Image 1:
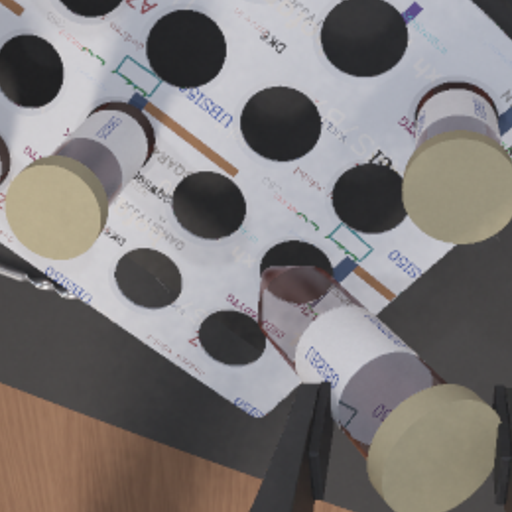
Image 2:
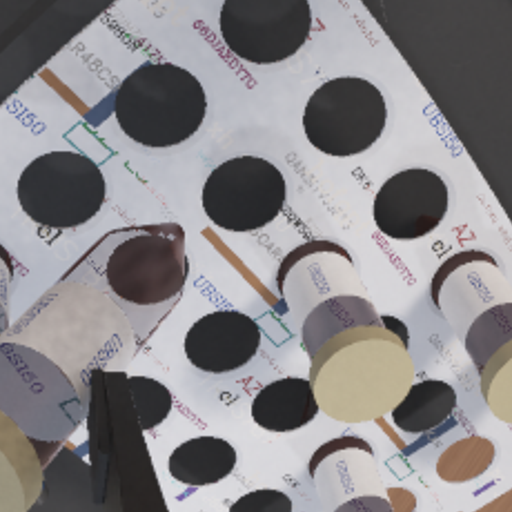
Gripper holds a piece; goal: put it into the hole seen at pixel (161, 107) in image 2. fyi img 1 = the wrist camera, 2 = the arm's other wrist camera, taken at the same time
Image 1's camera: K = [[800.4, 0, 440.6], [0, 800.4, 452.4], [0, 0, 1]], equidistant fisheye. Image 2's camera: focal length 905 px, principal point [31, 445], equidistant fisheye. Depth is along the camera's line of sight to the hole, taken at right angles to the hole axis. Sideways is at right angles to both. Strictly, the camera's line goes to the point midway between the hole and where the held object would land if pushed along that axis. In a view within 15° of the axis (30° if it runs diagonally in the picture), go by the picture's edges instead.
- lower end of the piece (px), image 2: [174, 232]

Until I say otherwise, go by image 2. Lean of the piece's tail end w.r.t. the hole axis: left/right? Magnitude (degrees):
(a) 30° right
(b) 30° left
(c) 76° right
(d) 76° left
b

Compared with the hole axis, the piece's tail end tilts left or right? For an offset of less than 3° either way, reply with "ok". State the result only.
left
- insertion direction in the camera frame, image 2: [0.00, -0.67, 0.74]
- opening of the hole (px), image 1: [295, 274]
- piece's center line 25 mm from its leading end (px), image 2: [125, 286]
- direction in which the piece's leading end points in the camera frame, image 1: [-0.52, -0.55, 0.65]
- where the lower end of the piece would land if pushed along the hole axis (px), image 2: [157, 173]
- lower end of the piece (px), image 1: [270, 276]
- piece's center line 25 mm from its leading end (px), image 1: [308, 316]

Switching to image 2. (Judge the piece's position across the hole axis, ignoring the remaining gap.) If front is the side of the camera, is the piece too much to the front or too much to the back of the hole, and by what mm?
Too much to the back, 17.1 mm.

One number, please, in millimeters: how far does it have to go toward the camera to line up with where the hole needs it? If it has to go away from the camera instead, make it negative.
+17.1 mm
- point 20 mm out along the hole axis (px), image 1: [285, 310]
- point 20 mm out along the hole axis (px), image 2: [172, 139]

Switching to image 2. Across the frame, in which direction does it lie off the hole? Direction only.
left

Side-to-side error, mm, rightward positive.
-6.0 mm
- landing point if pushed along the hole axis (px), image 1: [289, 221]
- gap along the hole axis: 31.5 mm

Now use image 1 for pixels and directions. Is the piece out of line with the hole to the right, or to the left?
left

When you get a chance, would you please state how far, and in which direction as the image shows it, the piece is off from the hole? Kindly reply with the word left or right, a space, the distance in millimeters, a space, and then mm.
left 6.7 mm

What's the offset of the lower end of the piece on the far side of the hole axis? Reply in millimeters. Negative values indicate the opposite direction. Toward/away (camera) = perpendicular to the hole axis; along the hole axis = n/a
-16.8

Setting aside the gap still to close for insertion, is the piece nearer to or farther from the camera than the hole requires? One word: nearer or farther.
nearer
